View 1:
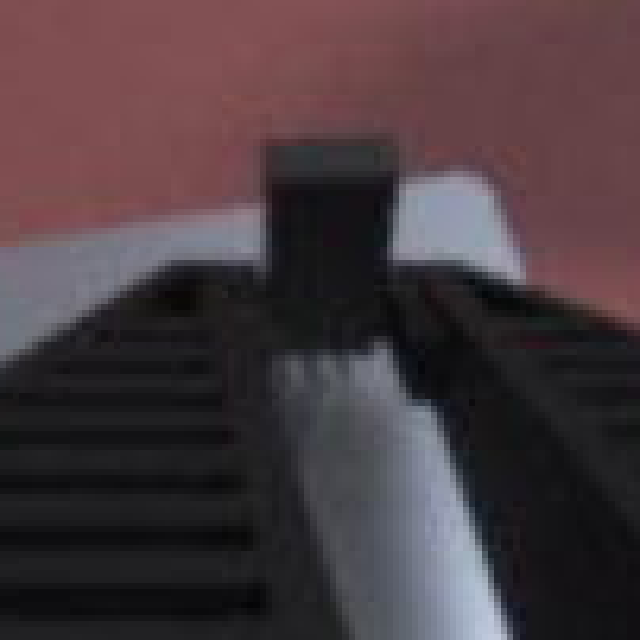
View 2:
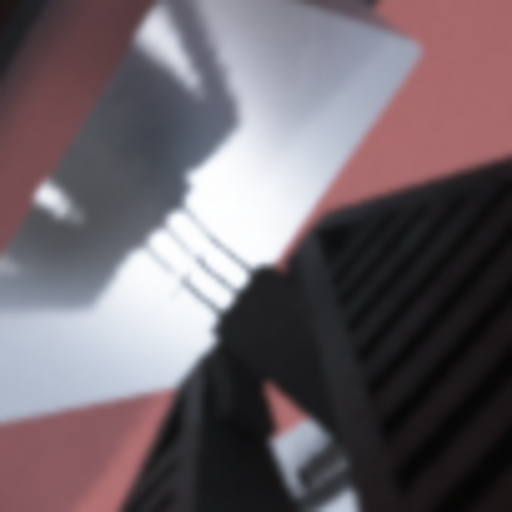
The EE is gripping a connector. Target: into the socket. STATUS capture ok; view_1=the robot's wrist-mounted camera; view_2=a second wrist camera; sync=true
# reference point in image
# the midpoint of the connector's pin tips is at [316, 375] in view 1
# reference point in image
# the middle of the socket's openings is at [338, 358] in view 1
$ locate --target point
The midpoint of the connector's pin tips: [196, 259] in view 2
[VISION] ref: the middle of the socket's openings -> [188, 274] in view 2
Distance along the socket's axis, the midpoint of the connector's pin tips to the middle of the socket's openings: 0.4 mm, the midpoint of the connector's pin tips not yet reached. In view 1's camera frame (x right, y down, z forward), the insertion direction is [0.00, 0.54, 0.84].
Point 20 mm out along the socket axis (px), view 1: [373, 216]
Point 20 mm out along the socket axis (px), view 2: [327, 411]
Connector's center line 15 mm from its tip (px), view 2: [308, 353]
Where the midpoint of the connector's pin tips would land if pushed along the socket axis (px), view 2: [193, 256]
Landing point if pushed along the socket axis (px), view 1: [315, 377]
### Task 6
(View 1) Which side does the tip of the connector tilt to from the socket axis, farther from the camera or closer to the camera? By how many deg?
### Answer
Farther, 2°
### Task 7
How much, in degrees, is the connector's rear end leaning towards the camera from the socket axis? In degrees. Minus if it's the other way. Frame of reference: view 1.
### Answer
2
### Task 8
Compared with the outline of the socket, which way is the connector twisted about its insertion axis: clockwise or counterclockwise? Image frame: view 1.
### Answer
It's twisted clockwise.
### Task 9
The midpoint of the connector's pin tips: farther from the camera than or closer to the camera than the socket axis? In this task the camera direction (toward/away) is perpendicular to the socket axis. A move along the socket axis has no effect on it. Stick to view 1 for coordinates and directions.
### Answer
Closer
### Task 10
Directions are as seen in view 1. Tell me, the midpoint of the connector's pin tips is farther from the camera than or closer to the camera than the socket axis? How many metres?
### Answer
Closer, 0.0023 m
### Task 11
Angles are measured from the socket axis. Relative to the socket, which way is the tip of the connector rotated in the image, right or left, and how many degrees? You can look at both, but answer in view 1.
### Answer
Right, 4 degrees
